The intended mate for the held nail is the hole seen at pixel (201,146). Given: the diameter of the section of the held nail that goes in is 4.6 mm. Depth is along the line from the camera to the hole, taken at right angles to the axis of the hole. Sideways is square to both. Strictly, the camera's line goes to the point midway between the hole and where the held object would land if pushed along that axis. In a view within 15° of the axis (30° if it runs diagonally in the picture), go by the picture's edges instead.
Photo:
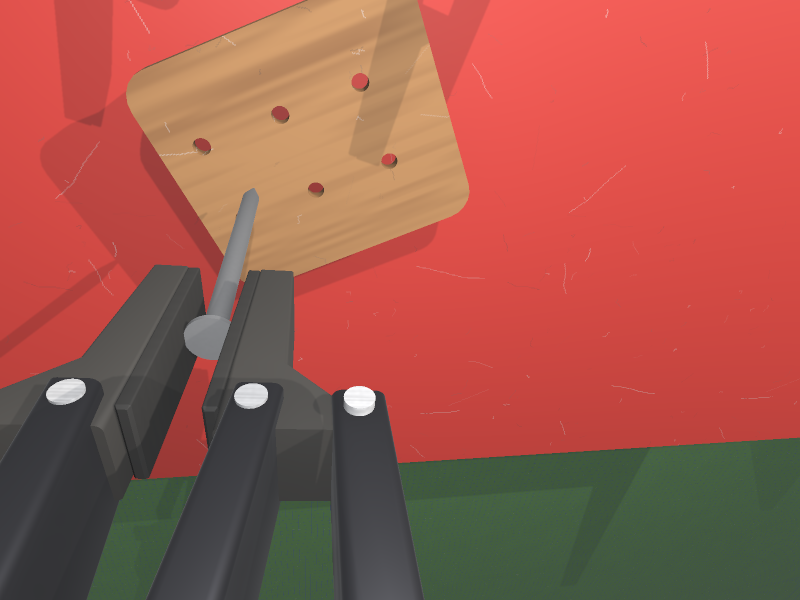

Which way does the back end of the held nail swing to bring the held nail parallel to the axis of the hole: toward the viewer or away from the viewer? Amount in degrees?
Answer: 1° toward

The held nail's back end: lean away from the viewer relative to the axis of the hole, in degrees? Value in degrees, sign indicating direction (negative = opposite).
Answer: +1

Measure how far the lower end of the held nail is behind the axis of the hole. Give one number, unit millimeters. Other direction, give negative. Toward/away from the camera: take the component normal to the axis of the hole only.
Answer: +2.5

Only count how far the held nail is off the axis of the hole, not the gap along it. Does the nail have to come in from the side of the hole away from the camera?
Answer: Yes

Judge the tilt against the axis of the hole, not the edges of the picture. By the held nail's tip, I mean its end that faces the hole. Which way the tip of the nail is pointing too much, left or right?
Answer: It points too much to the right.

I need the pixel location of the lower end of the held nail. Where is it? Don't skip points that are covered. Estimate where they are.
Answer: (253, 188)

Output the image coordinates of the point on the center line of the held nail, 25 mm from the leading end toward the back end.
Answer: (243, 226)

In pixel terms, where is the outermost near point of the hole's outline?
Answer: (204, 138)

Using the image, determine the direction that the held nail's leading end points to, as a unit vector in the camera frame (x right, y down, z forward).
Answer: [-0.12, -0.57, 0.82]

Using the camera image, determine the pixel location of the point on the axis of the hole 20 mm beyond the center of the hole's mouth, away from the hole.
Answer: (190, 170)

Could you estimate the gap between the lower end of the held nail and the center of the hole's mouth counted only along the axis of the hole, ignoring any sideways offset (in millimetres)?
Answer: 10.9

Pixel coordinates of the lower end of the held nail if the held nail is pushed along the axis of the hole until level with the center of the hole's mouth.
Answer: (256, 175)

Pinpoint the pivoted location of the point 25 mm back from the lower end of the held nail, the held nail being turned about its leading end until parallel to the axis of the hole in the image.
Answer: (246, 226)
